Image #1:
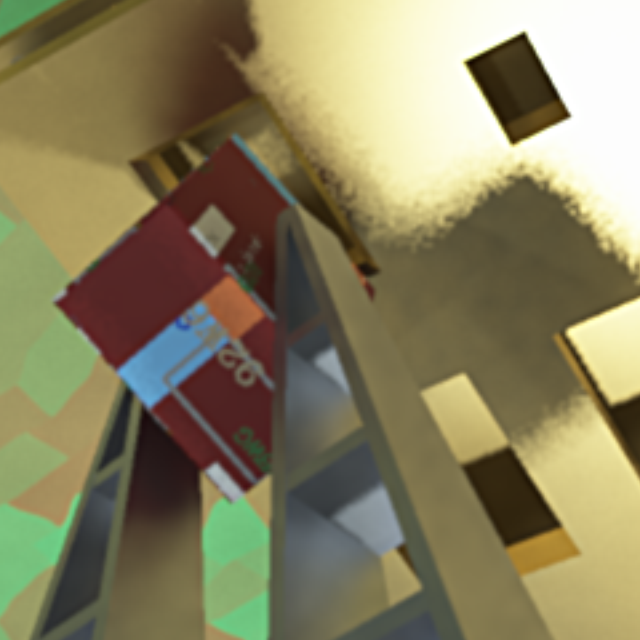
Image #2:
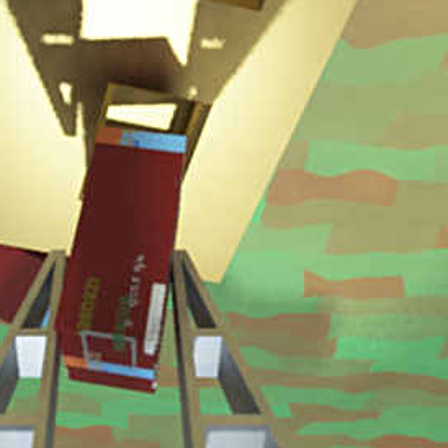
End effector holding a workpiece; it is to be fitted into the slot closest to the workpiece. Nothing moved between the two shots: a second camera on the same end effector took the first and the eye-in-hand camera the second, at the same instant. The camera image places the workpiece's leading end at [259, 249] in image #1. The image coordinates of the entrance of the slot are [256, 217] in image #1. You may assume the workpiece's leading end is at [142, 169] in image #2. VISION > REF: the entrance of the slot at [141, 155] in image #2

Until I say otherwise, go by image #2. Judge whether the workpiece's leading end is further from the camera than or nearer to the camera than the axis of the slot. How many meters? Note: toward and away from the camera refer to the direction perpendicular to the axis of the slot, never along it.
Nearer, 0.0015 m
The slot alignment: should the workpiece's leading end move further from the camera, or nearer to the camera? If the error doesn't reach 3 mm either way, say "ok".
ok
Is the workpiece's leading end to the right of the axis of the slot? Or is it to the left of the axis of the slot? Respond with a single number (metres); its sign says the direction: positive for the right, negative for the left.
0.0003
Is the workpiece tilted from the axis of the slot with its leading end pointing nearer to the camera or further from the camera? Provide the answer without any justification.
Nearer
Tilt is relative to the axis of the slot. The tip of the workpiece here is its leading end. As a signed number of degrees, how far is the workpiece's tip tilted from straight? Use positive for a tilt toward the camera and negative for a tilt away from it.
+17.4°
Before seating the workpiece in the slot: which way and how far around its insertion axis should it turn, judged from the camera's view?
clockwise 13.2°
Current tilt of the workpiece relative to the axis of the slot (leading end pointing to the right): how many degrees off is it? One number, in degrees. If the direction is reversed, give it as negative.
8.4
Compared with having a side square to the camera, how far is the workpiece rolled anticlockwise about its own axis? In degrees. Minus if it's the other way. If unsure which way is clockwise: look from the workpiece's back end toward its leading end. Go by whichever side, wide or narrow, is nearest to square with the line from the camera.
5.6
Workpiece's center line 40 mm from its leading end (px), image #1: [212, 330]
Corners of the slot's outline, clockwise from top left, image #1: [144, 165], [258, 106], [365, 268], [255, 319]
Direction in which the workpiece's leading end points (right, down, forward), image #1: [0.17, -0.12, 0.98]
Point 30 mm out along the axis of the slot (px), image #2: [141, 240]
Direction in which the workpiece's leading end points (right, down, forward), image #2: [0.17, -0.81, 0.56]
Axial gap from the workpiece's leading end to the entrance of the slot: 0.0074 m
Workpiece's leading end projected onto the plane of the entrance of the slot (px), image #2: [142, 150]
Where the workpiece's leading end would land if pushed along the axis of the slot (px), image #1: [261, 224]
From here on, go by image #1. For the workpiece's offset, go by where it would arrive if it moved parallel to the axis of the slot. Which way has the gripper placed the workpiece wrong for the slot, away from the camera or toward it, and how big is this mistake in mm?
Away from the camera, 1.3 mm.
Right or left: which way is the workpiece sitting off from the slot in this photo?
right
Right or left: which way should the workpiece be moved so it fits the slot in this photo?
left
